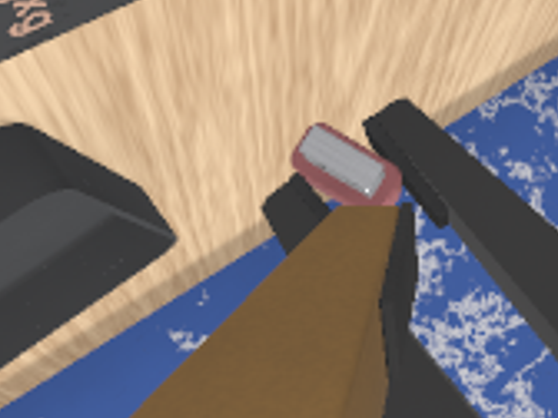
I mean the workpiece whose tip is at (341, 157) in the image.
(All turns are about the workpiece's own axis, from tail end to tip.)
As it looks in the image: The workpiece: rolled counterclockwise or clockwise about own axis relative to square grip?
counterclockwise

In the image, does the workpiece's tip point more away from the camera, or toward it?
toward
